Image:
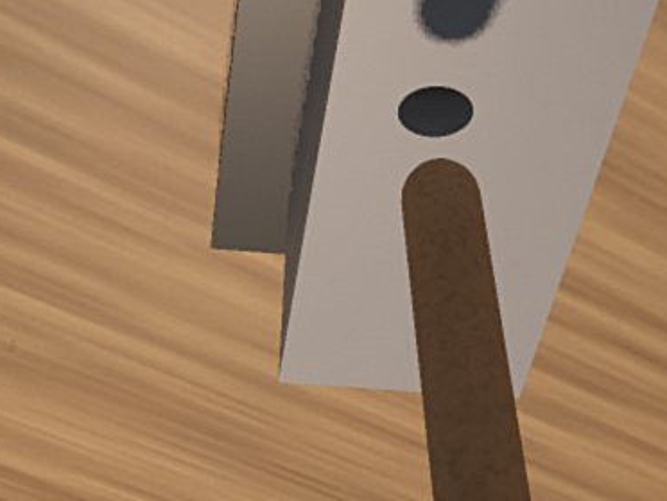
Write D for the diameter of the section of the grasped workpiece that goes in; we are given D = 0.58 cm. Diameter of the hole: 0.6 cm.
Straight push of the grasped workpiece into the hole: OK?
Not yet. Tilt the grasped workpiece's back end 4° left and 3° to the far side, pivoting on its leading end. Move the grasped workpiece 3 mm to the far side. Then guide it straight in.

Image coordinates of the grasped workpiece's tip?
(436, 169)

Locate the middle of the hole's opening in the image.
(435, 112)

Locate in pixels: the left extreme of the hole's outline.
(397, 113)

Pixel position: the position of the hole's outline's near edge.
(434, 86)

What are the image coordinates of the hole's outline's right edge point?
(473, 110)

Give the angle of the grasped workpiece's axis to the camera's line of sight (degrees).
48

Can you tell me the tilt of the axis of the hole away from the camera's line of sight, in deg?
49

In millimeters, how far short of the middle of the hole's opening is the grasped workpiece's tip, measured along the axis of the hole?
8 mm

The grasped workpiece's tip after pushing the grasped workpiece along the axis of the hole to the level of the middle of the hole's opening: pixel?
(433, 84)

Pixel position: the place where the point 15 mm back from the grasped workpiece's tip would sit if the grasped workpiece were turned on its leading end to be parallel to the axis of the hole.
(445, 352)
